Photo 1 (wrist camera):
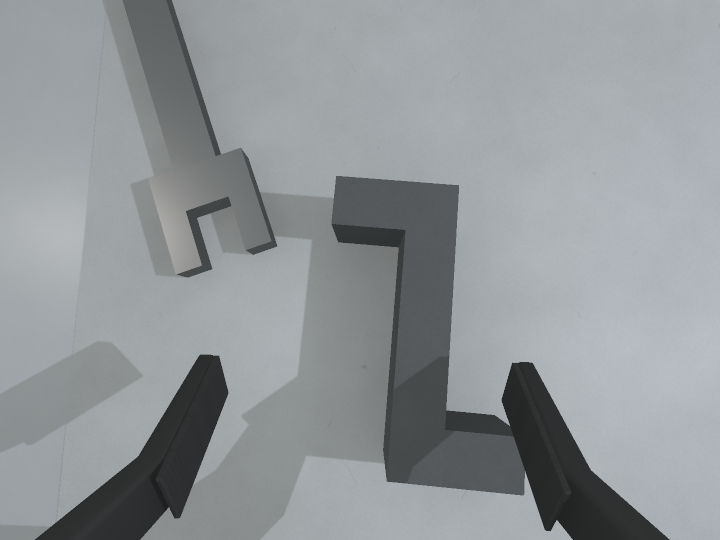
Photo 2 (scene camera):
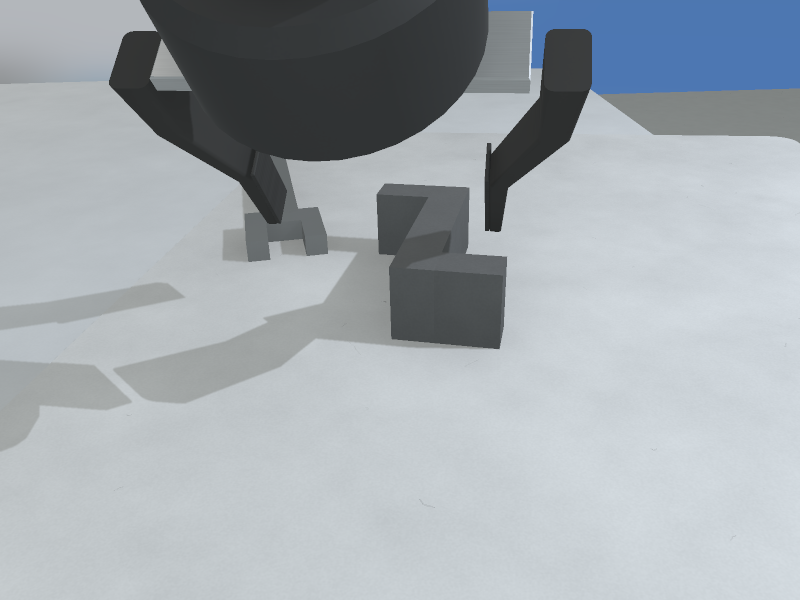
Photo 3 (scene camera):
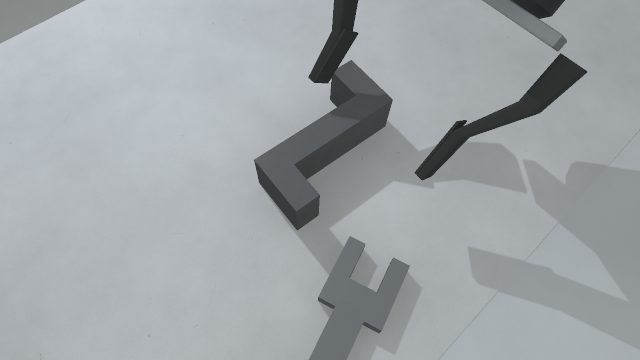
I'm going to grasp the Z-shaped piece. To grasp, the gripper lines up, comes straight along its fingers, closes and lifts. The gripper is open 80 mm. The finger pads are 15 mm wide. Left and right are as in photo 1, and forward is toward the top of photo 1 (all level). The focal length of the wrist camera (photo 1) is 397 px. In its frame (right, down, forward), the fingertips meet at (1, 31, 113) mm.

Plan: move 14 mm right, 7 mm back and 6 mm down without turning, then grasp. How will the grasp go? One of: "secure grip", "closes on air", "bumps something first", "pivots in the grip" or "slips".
secure grip

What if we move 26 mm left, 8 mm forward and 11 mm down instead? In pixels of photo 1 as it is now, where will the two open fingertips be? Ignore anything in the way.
(158, 343) and (410, 349)
